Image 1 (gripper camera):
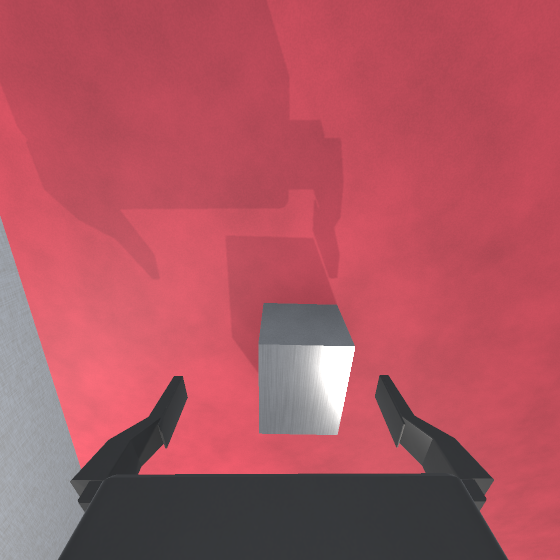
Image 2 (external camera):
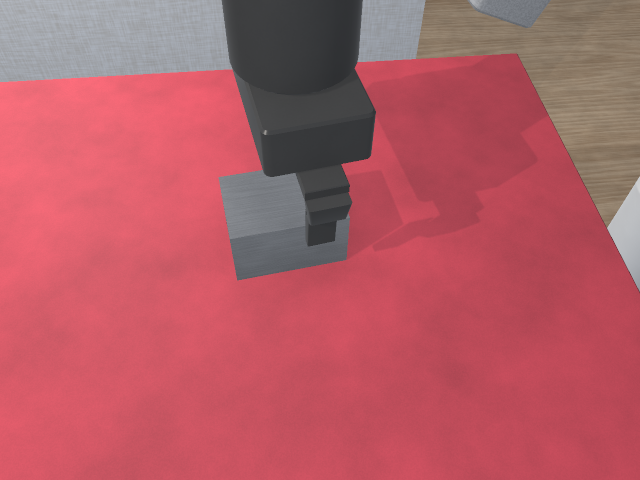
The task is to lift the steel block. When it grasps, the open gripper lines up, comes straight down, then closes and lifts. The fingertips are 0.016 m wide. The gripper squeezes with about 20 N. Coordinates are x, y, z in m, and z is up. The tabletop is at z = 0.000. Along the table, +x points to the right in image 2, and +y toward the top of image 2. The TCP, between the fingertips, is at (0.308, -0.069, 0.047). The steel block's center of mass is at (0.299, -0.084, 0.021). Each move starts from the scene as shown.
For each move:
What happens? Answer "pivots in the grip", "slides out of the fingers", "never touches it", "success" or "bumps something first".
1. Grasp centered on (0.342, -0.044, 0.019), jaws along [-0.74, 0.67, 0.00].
never touches it
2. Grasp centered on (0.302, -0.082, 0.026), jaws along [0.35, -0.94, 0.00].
success
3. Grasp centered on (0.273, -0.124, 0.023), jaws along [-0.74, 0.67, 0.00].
slides out of the fingers
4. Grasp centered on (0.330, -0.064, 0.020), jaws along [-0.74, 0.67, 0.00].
slides out of the fingers
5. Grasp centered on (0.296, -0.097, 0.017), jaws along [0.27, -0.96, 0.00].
success
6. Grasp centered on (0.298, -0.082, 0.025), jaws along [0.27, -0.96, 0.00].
success
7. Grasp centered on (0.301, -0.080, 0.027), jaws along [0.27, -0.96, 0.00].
success
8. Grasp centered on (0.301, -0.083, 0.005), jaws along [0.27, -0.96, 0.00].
success
